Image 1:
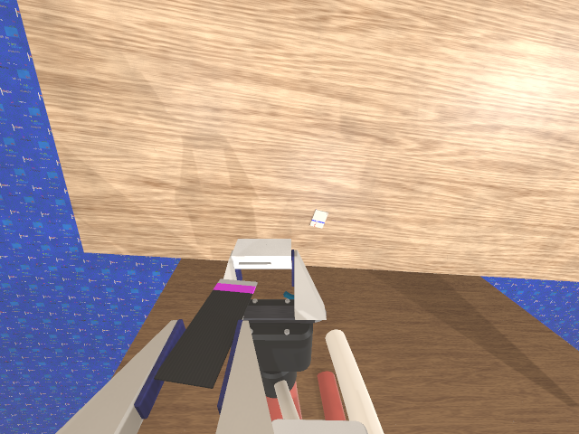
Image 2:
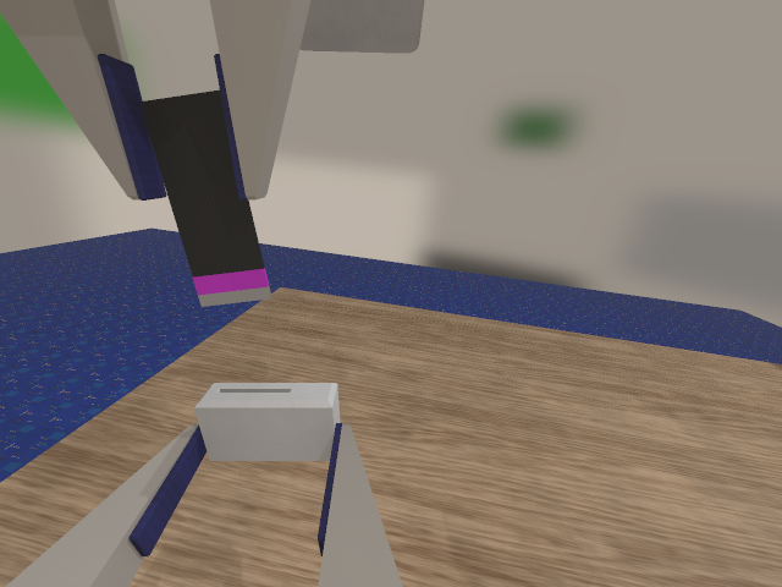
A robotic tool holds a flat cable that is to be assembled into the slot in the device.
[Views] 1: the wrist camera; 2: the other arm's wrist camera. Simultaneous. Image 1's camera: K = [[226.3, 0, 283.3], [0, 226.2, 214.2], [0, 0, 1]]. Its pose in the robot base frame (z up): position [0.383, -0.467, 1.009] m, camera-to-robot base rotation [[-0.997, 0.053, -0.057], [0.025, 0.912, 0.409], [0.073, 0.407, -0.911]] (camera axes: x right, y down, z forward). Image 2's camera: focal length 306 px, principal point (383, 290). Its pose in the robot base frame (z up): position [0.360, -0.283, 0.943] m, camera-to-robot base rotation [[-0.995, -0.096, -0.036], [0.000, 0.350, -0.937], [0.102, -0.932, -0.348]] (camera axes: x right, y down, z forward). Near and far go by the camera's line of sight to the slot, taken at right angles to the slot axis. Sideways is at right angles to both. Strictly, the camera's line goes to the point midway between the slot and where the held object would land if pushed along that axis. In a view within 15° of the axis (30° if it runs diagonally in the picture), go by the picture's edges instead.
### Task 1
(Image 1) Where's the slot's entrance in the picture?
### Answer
(254, 263)
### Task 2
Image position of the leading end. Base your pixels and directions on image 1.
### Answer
(238, 281)
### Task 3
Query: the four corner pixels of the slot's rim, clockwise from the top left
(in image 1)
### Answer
(238, 262), (270, 262), (270, 264), (238, 264)
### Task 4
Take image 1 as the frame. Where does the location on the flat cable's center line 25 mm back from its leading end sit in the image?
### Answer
(221, 311)
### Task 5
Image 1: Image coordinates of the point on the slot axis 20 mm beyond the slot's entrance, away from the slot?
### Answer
(250, 282)
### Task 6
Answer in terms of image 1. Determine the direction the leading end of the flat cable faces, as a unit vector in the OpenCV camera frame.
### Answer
[0.15, -0.34, 0.93]
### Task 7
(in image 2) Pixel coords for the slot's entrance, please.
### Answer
(254, 390)
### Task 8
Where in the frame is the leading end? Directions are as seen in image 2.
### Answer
(236, 302)
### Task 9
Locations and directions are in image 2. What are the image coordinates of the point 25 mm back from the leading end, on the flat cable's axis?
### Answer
(215, 225)
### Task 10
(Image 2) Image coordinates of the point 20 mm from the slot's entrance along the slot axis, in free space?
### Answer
(244, 338)
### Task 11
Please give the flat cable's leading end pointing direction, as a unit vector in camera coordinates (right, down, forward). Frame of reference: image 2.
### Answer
[0.12, 0.95, 0.28]
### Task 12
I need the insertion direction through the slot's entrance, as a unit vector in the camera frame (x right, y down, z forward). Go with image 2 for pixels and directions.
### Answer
[0.00, 0.93, 0.38]
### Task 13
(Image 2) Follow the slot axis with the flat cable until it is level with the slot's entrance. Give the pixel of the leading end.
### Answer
(250, 373)
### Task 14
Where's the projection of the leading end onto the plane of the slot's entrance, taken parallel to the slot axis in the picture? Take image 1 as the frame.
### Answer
(246, 253)
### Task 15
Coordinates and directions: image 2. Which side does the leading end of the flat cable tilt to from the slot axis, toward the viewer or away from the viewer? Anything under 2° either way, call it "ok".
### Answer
Toward
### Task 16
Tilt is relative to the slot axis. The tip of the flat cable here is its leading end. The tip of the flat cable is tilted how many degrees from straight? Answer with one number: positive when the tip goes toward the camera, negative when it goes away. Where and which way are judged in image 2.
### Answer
+9°
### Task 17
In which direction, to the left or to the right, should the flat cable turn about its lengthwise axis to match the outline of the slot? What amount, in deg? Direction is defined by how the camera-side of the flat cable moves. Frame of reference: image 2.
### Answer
0°
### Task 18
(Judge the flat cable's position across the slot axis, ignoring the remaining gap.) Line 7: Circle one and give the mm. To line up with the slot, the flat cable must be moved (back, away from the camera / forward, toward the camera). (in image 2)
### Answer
Forward, toward the camera, 10.1 mm
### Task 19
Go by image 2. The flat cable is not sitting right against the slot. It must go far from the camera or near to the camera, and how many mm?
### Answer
Near to the camera, by 10.1 mm.
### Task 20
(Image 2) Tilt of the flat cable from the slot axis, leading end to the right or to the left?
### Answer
Right
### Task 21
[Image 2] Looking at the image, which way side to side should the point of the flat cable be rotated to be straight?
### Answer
Left
